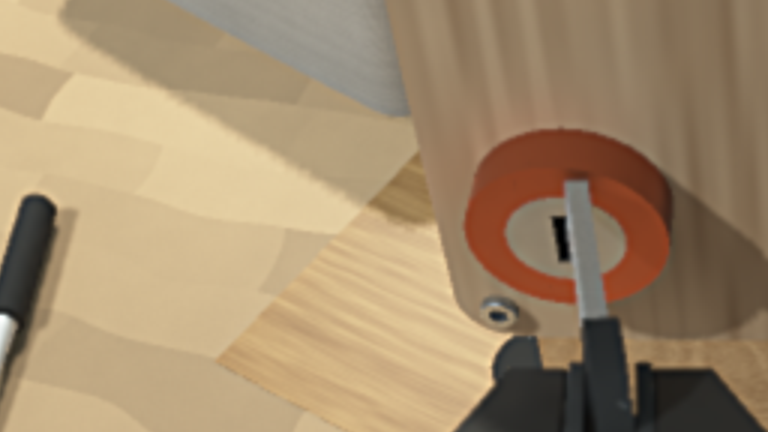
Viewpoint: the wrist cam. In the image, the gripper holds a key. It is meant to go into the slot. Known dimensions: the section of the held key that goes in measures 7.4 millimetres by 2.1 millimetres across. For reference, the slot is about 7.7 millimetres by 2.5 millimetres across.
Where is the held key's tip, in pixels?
x=575, y=192
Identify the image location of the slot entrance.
x=565, y=239
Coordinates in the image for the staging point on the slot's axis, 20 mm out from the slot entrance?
x=540, y=379
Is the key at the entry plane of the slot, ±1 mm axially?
Yes
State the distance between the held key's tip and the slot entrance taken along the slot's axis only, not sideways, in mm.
0.5 mm
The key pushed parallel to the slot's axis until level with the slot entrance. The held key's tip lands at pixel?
x=575, y=188
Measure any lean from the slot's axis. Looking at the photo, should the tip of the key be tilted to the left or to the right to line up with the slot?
To the right.
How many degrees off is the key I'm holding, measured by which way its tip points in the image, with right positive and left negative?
-11°
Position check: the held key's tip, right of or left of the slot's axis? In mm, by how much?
Right, 0.1 mm
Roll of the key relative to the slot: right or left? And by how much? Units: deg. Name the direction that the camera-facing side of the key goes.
Right, 5 degrees
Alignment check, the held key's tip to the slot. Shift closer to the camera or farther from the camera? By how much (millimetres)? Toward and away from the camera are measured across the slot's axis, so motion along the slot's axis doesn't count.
Farther, 8.5 mm
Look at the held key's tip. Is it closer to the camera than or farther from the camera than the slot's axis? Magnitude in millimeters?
Closer, 8.5 mm
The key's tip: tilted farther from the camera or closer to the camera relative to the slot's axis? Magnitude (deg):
Farther, 11 degrees
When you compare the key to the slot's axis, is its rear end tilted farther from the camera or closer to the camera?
Closer
